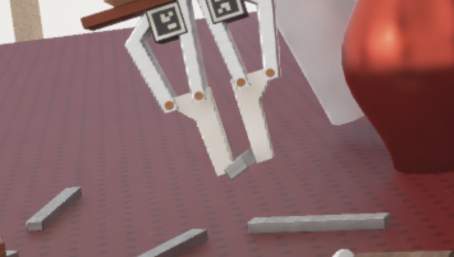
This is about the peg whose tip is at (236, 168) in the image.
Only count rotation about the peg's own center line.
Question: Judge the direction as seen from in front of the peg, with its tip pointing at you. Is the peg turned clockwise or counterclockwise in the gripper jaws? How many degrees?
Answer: 18° counterclockwise
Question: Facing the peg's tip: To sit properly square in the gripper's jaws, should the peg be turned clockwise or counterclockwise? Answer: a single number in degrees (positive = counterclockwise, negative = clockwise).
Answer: -18
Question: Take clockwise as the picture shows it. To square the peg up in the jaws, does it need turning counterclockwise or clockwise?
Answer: Clockwise
